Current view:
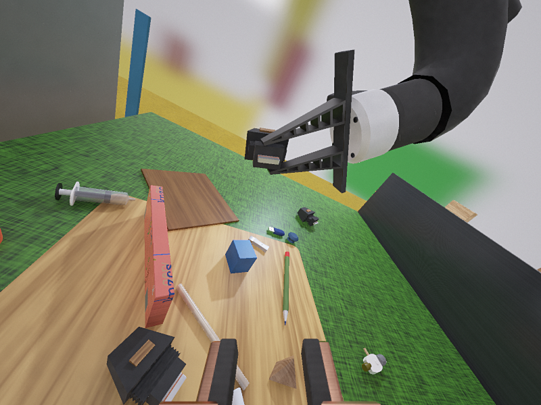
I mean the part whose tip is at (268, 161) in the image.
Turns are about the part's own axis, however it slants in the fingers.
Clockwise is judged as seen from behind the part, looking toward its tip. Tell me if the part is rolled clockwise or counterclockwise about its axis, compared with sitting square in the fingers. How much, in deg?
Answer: 21° counterclockwise

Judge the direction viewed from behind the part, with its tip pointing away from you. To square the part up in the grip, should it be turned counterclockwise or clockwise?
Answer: clockwise

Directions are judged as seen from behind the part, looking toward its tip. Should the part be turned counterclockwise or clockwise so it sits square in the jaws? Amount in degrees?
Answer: 21° clockwise
